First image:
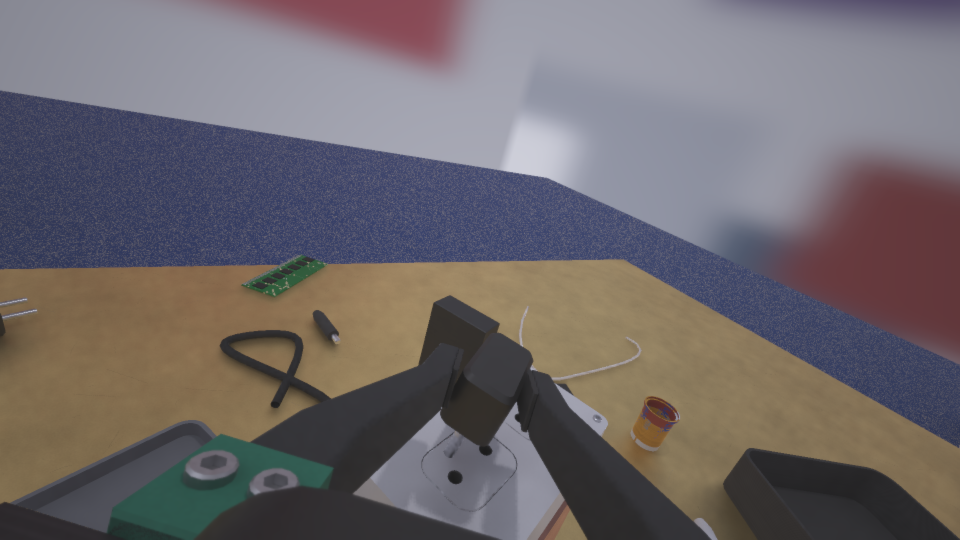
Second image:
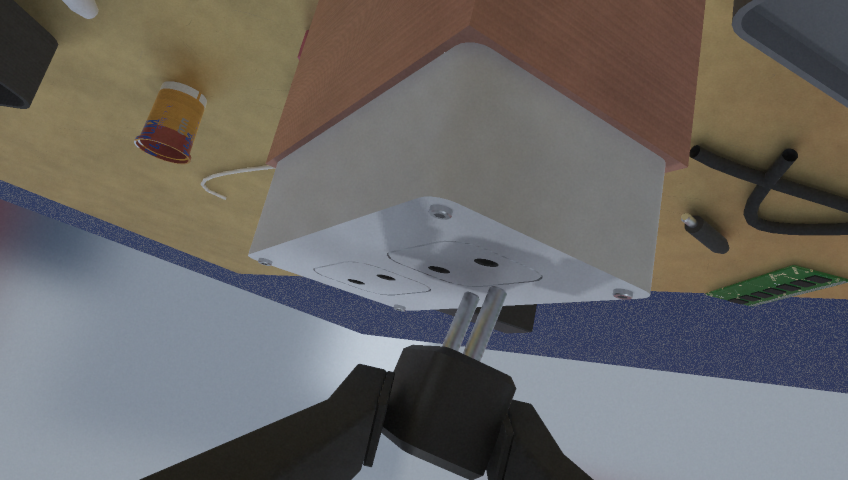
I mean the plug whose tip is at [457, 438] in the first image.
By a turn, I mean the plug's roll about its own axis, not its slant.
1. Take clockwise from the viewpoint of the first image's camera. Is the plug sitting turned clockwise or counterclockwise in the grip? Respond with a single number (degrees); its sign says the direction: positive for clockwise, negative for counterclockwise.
13

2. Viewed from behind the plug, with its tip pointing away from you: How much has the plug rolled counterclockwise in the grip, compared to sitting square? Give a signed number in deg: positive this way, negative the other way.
-13

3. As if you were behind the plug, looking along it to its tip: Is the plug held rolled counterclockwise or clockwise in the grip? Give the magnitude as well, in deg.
clockwise, 13°

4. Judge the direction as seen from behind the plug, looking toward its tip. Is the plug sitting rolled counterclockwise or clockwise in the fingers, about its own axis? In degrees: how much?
clockwise, 13°
